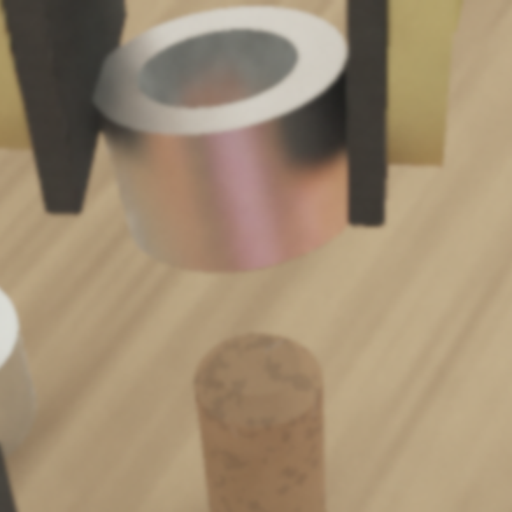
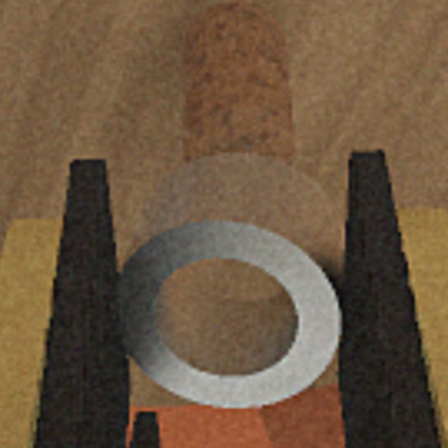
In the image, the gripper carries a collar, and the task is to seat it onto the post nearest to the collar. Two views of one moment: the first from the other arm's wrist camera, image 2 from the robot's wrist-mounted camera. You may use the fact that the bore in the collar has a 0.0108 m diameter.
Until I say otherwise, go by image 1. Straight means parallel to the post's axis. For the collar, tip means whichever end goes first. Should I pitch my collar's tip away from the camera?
Yes.
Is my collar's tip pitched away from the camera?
No.
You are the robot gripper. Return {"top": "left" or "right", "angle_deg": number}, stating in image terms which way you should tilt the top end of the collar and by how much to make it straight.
{"top": "right", "angle_deg": 7}
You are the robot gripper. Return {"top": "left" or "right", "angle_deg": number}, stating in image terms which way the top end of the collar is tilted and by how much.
{"top": "left", "angle_deg": 7}
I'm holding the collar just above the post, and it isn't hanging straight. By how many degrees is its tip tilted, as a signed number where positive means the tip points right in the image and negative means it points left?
7°
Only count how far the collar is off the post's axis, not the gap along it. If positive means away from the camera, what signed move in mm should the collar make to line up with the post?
-1.8 mm
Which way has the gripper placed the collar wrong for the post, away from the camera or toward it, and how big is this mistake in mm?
Away from the camera, 1.8 mm.
